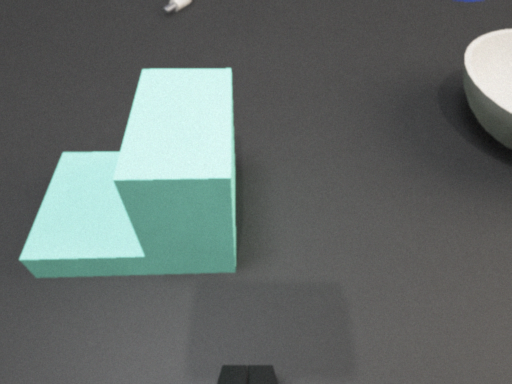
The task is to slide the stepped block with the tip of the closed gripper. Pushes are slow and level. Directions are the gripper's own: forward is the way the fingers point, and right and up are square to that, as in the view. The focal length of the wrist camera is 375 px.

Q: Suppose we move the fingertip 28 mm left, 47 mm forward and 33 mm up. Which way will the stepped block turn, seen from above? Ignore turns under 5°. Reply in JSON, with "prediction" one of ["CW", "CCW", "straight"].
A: {"prediction": "straight"}

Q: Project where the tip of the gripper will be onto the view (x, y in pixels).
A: [180, 232]

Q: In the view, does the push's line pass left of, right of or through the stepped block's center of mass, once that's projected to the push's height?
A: Through it
